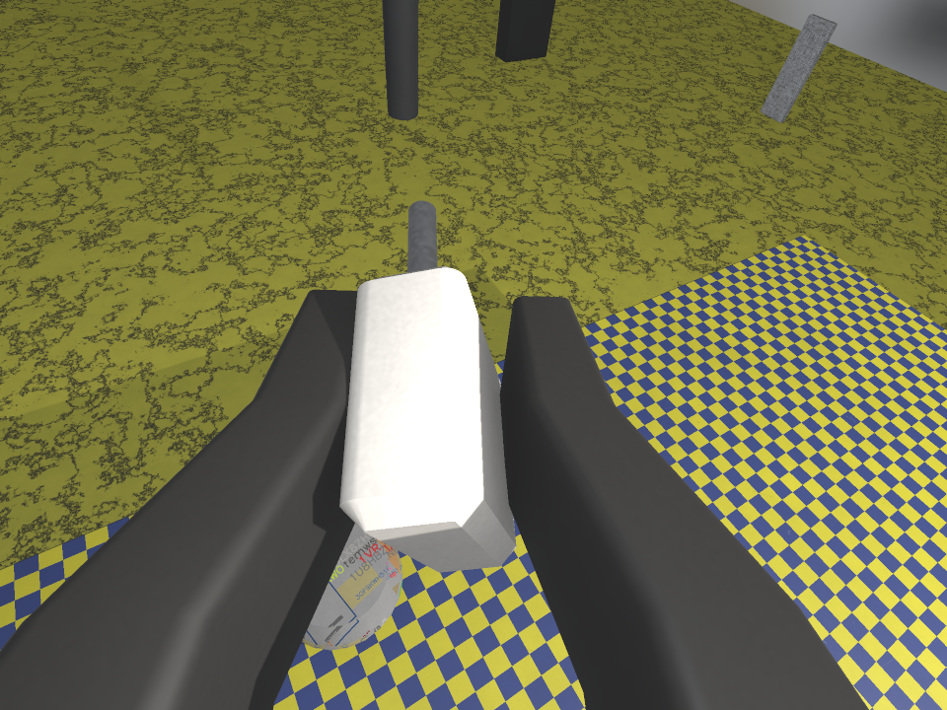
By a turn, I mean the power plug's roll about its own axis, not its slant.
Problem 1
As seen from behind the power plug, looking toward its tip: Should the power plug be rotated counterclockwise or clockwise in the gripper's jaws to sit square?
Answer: Clockwise
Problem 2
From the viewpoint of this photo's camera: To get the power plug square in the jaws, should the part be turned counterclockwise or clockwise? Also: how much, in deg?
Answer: Clockwise, 15 deg
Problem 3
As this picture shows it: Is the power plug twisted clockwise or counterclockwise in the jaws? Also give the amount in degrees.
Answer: Counterclockwise, 15 deg
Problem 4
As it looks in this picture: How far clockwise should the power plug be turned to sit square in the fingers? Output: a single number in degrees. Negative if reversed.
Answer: 15
